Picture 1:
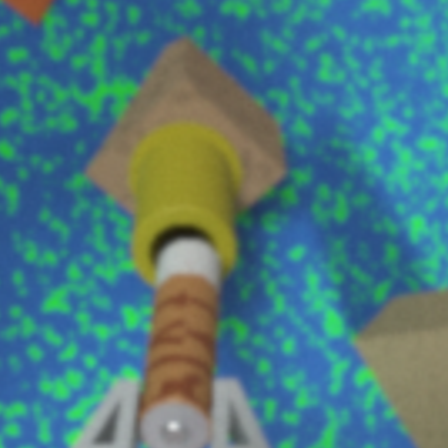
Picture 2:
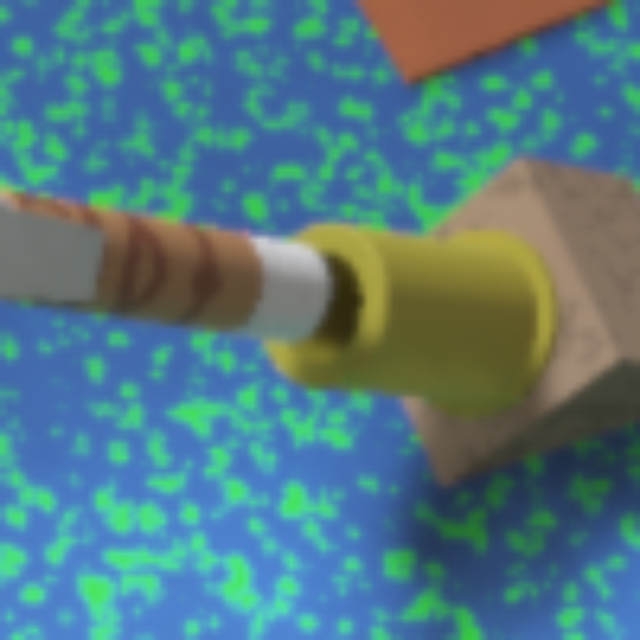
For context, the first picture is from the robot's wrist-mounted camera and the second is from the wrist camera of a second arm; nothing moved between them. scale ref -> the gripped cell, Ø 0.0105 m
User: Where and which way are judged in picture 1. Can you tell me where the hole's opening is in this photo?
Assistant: [183, 253]
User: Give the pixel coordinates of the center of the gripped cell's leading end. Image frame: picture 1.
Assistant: [189, 266]
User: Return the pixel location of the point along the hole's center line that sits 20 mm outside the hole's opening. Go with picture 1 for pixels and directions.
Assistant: [182, 319]
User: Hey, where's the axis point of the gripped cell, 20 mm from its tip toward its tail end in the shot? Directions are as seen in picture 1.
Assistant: [183, 332]
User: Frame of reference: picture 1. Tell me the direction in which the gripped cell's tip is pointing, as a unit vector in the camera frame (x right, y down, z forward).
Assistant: [0.00, -0.49, 0.87]
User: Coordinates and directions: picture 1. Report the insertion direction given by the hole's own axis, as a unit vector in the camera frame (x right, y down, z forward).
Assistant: [-0.04, -0.51, 0.86]
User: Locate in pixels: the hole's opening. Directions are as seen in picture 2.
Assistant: [320, 307]
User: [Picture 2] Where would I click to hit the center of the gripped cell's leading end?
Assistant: [294, 294]
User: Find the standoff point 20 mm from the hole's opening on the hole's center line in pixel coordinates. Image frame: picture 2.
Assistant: [198, 293]
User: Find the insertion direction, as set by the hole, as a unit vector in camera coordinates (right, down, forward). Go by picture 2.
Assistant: [0.74, -0.07, 0.67]
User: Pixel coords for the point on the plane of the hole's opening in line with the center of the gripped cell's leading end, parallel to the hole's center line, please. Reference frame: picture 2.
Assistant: [330, 298]
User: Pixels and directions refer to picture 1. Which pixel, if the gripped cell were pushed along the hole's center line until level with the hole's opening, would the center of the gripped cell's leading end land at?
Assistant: [190, 247]
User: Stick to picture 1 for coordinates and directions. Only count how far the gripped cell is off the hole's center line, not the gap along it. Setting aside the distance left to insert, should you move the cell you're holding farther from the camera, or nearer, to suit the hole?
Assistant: Farther
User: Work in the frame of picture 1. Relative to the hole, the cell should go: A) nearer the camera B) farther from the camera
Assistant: B
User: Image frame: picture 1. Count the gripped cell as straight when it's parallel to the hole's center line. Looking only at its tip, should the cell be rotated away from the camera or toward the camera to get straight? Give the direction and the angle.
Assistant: Toward the camera, 2°
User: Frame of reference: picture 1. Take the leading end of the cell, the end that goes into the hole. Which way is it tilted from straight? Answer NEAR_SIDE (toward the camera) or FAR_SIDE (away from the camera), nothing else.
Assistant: FAR_SIDE
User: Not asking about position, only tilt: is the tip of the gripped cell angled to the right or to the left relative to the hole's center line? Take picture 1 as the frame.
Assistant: right
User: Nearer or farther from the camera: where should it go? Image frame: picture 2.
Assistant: farther
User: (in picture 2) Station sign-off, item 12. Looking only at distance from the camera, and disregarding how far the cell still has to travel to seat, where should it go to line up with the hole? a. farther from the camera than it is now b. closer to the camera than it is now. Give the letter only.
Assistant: a
